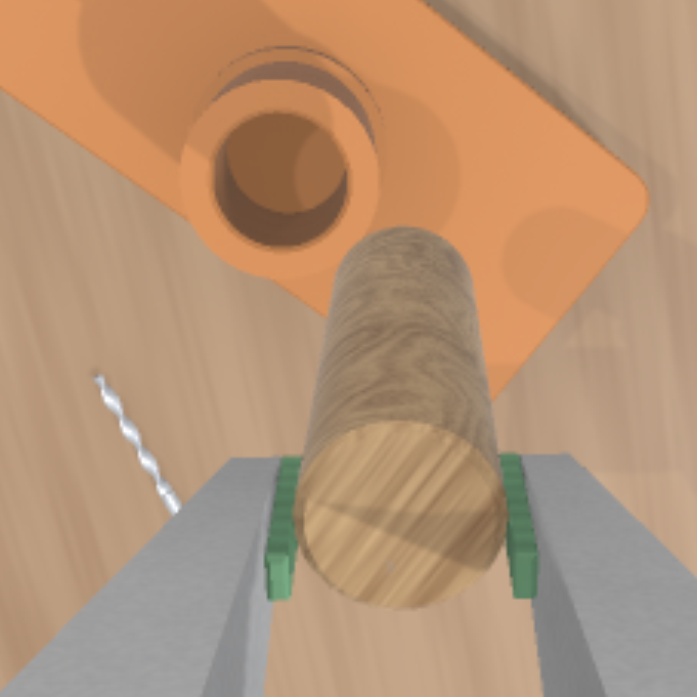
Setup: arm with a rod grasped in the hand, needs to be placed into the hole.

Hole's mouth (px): (280, 182)
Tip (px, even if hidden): (403, 292)
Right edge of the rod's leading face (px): (465, 293)
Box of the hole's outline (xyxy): [212, 113, 347, 248]
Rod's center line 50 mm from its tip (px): (401, 455)
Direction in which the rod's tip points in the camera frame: [0.00, -0.42, 0.91]

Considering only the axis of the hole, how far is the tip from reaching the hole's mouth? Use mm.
Unclear when looking along the axis: roughly 24 to 45 mm. A look from the side would help.
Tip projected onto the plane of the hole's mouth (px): (394, 241)

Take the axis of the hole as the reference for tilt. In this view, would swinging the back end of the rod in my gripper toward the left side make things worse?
Yes

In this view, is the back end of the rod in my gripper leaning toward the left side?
Yes

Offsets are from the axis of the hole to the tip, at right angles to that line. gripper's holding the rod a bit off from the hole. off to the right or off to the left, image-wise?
to the right

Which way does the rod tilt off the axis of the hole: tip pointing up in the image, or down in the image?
Up

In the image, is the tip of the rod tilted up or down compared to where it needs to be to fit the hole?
up

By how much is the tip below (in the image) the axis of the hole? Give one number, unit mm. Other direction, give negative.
9.2

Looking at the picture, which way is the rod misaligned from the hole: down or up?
Down
